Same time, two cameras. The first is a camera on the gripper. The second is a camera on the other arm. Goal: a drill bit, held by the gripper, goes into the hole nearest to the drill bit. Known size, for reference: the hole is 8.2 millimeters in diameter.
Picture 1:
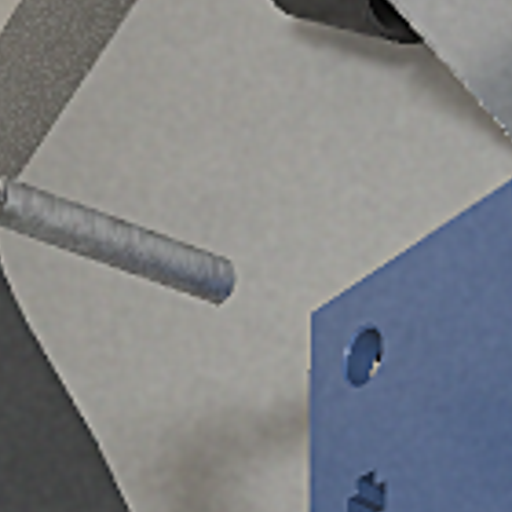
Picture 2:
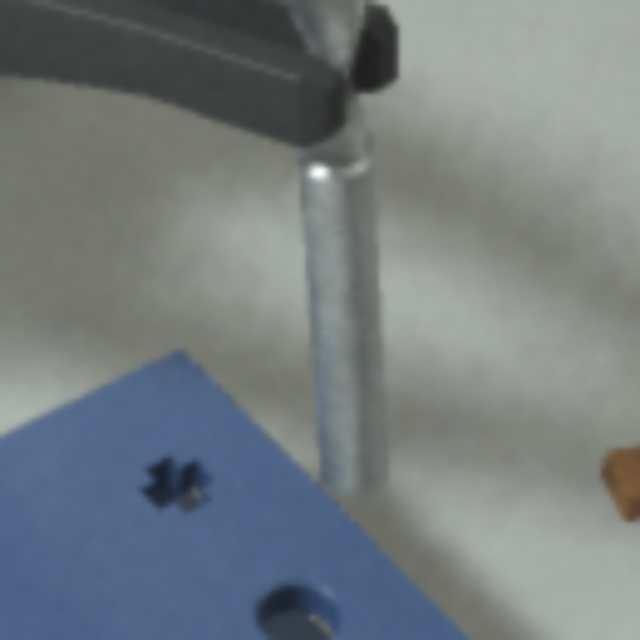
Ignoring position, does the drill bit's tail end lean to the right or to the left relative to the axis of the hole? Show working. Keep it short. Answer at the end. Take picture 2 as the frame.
Leading end at (355, 478)
50 mm back along its center line: (327, 30)
If it were straight, that would be at (406, 71)
The difference has a component of 83.3 px to the left
At about 12.03 px/mm, that's 83.3 / 12.03 = 6.9 mm
Its tail end leans asin(6.9 / 50) = 8° that way, so its leading end points to the right
Final answer: Left
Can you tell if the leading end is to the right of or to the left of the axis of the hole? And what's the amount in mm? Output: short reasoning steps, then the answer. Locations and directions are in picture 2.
Leading end at (355, 478), hole at (299, 614)
Gap along the axis ≈ 20.8 mm
Pushed straight in, it lands at (338, 617)
Its miss has a component of 38.9 px to the right
Scale that way ≈ 10.11 px/mm
Offset = 38.9 / 10.11 = 3.8 mm
Final answer: 3.8 mm right
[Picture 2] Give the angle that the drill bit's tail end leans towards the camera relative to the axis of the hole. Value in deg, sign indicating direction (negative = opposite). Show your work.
If it were straight, the drill bit would be seen about 42° from end-on
It's seen about 49° from end-on
Its tail end leans 49 - 42 = 7° further from the camera, so its leading end points nearer to the camera
Final answer: -7
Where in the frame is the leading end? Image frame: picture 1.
(224, 282)
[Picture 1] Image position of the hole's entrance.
(361, 355)
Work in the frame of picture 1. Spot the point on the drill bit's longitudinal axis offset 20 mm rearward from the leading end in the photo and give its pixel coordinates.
(104, 238)
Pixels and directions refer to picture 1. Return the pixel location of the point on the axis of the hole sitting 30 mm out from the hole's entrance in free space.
(178, 258)
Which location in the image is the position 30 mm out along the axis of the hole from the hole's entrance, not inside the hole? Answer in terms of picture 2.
(322, 407)
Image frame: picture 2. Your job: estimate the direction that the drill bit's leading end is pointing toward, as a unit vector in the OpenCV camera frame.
[0.13, 0.84, 0.53]
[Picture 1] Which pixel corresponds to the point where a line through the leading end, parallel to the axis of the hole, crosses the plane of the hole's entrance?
(348, 347)
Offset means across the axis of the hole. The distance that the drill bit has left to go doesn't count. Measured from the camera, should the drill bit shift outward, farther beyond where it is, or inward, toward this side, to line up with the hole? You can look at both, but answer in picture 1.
Inward
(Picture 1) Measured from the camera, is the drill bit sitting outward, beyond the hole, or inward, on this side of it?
Outward
